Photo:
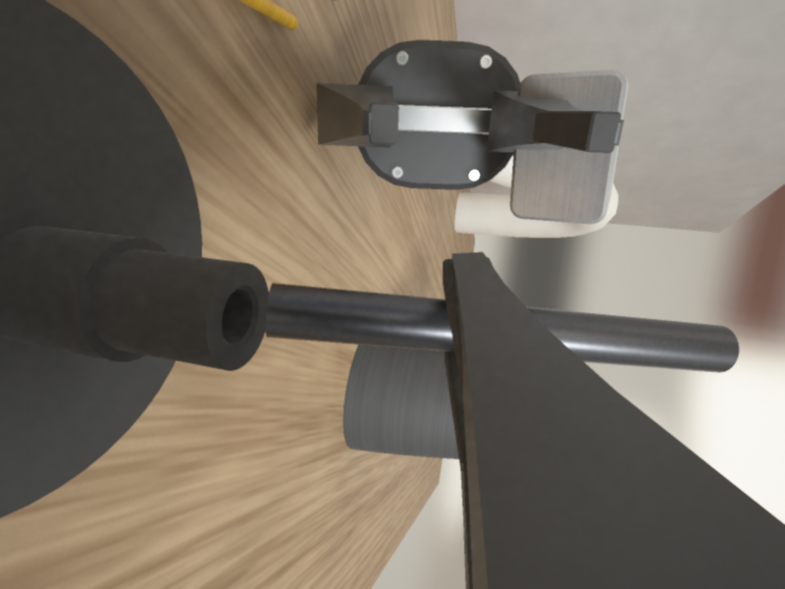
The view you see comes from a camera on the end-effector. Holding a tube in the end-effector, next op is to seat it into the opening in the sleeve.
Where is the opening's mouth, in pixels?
(241, 316)
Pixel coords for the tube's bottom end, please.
(270, 310)
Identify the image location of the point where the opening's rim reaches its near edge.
(225, 314)
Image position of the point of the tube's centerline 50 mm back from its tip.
(562, 335)
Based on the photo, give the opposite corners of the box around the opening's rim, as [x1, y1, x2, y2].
[224, 289, 256, 344]
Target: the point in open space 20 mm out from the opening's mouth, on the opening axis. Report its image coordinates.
(357, 335)
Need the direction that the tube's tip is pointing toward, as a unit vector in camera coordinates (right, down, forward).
[-0.99, -0.09, -0.14]
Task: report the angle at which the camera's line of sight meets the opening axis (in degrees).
58°
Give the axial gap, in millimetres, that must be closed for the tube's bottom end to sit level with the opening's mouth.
5.3 mm
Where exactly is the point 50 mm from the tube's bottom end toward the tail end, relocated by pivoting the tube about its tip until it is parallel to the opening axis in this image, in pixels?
(607, 361)
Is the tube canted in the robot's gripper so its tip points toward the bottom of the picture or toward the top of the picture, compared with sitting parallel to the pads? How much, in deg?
up, 12°
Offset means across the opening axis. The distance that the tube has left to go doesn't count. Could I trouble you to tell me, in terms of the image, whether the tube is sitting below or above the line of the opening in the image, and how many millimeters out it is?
Above, 1.8 mm
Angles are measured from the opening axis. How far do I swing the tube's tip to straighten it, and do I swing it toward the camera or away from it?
22°, away from the camera
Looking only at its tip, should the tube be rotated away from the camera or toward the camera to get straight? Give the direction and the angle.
Away from the camera, 22°
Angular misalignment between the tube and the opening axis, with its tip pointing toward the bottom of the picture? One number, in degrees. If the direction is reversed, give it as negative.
4
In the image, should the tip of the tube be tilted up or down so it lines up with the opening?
up
